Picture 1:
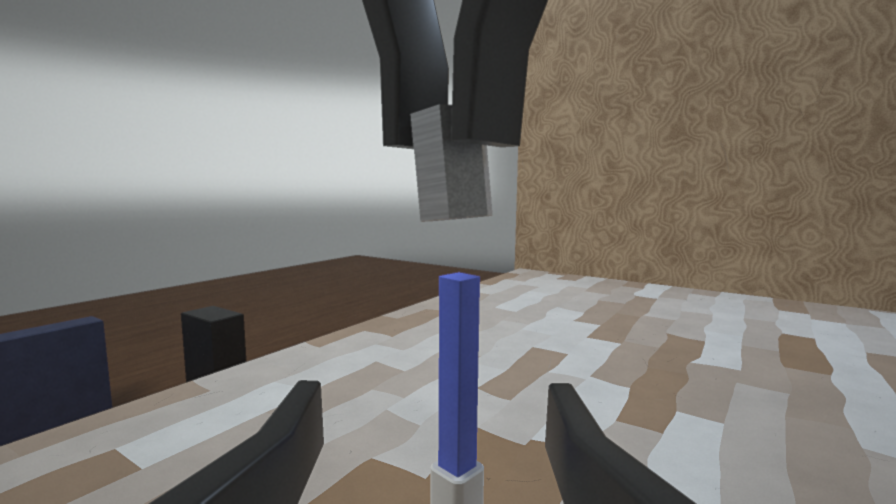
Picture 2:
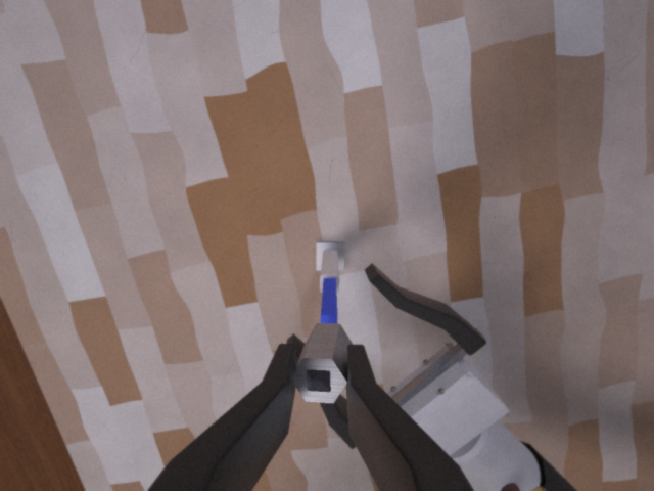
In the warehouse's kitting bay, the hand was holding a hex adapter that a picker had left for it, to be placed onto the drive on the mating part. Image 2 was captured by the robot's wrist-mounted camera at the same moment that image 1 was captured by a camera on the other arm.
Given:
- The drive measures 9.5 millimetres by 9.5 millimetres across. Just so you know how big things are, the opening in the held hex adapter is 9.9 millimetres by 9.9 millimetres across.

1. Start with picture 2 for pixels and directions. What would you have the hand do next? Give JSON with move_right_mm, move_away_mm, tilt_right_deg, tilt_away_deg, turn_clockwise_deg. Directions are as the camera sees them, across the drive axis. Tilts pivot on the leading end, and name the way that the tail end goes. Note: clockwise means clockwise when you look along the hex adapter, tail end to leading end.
{"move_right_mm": -0.2, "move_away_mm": -1.5, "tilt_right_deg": 7, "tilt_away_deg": 0, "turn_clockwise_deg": 2}
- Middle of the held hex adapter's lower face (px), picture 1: (457, 218)
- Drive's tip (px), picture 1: (459, 276)
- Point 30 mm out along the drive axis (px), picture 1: (460, 179)
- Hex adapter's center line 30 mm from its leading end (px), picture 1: (448, 119)
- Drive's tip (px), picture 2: (329, 323)
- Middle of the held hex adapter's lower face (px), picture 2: (329, 341)
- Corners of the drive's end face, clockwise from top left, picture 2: (320, 314), (337, 315), (337, 331), (320, 330)
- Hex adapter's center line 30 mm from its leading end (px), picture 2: (319, 378)
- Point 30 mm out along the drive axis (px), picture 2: (328, 351)
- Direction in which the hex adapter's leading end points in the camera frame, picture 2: [0.13, -0.24, 0.96]
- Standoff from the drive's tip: 18 mm
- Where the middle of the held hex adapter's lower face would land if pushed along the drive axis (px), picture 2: (329, 325)
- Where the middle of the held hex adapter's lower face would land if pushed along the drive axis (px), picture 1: (456, 277)
